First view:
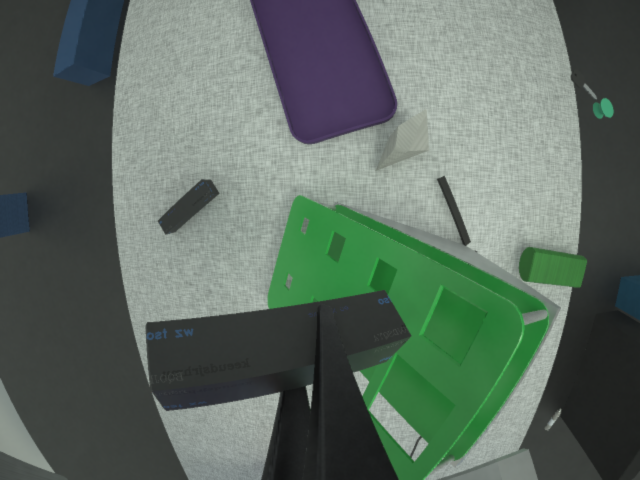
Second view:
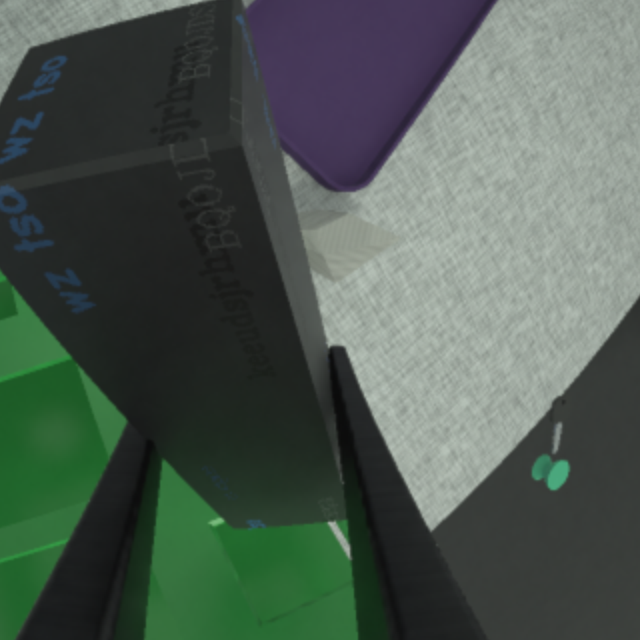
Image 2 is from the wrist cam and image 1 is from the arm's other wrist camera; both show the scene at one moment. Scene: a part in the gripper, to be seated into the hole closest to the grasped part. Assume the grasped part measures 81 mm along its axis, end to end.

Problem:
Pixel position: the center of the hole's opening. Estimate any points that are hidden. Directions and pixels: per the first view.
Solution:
(450, 325)
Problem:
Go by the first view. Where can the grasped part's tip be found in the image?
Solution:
(387, 326)
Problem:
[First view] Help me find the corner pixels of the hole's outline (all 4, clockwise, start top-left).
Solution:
(441, 286), (485, 312), (459, 364), (420, 334)
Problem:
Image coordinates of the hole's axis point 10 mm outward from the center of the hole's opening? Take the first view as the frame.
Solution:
(438, 326)
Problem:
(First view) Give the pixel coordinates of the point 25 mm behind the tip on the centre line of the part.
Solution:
(328, 341)
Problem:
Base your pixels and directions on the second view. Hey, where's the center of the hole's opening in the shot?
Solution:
(289, 549)
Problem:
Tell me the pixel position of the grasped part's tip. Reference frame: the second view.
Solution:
(290, 472)
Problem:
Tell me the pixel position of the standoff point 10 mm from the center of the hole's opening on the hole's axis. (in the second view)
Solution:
(292, 537)
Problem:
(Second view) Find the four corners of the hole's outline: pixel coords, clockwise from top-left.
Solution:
(213, 524), (313, 481), (367, 571), (262, 622)
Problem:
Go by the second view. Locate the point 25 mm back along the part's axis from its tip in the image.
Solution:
(262, 415)
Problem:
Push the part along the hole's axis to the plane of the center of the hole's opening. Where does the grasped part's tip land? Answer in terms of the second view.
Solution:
(281, 536)
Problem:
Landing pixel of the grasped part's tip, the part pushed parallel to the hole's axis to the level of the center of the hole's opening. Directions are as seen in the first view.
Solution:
(445, 321)
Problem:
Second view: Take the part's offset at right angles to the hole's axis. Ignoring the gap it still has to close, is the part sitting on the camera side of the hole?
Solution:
No
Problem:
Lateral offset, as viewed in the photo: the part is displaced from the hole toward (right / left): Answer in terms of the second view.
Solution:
Left
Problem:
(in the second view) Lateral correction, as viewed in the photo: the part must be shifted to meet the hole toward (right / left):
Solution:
Right
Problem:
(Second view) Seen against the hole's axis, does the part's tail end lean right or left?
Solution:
left
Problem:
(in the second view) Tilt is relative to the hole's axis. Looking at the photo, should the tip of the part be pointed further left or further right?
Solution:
It should be pointed further left.
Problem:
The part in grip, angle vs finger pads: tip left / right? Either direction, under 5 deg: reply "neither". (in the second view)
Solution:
right
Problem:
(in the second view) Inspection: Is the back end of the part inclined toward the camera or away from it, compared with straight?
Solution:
The back end is inclined 6° toward the camera.
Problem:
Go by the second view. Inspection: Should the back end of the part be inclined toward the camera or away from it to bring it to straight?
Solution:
The back end should be inclined 6° away from the camera.
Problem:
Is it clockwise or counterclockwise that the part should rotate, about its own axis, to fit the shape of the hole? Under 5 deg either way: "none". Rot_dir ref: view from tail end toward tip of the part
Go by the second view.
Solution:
counterclockwise
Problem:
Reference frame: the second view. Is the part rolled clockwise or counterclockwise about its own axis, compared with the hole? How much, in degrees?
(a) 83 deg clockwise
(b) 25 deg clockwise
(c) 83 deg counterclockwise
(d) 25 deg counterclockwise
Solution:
b
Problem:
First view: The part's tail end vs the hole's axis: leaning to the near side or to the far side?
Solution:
far side
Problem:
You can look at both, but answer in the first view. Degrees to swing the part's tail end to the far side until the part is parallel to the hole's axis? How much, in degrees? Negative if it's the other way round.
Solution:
-9
